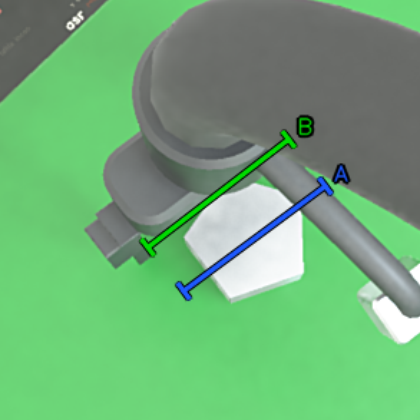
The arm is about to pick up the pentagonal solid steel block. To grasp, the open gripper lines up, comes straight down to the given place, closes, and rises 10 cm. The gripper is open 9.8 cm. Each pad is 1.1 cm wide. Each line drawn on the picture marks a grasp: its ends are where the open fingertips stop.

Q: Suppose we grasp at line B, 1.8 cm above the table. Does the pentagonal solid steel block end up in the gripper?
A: No.
